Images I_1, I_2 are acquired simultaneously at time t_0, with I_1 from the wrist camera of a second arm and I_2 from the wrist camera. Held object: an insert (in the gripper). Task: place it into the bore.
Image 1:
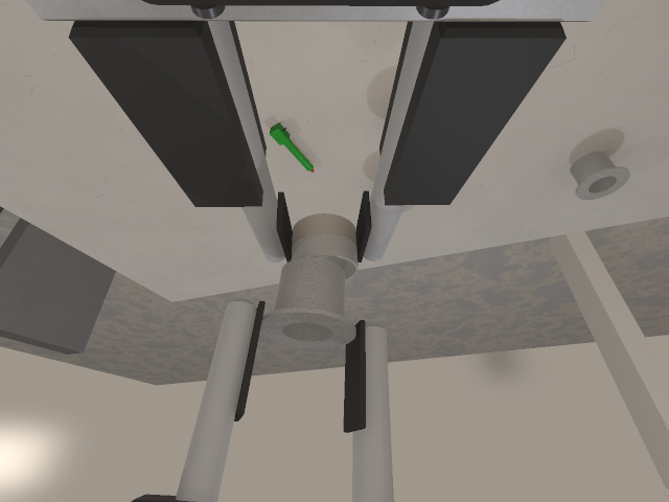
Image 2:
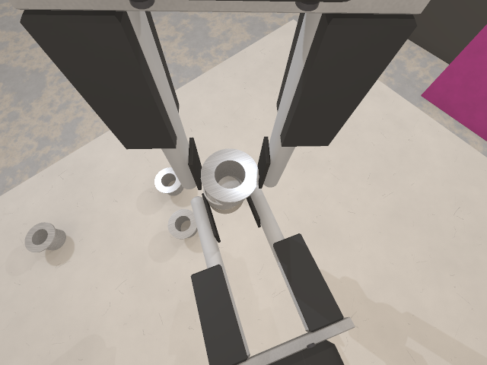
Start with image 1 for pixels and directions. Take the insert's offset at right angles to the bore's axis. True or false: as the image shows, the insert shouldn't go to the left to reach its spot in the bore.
True
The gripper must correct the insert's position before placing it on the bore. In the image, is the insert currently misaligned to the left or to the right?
To the left
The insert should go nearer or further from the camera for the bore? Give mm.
Further, 6.6 mm.
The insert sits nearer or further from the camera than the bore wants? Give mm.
Nearer, 6.6 mm.
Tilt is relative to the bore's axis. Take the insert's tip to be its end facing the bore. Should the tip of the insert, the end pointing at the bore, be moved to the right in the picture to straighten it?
No
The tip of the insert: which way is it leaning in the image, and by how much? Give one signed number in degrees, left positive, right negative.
-5°
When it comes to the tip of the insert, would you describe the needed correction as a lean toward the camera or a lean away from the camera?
Toward
